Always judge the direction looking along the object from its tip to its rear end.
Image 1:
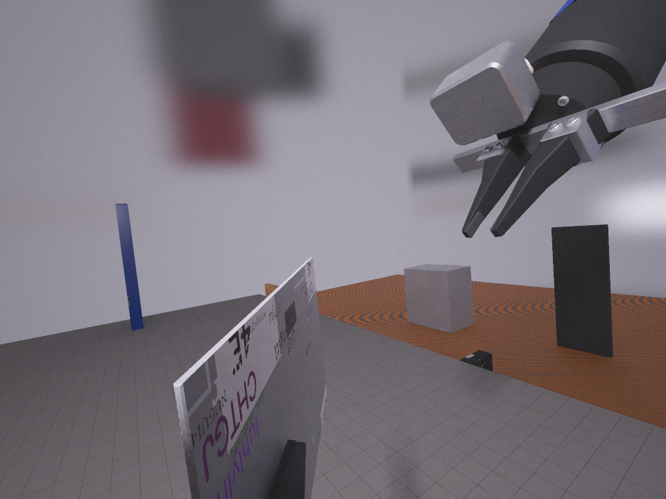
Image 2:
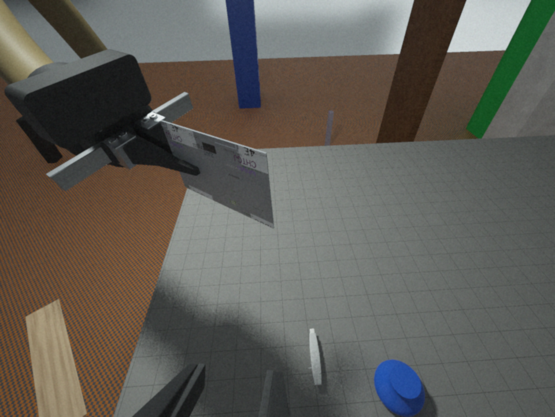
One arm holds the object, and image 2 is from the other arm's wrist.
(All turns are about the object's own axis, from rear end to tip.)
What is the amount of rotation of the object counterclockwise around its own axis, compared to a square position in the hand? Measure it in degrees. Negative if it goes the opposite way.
-8
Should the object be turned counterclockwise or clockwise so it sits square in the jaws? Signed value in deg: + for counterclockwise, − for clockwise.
8
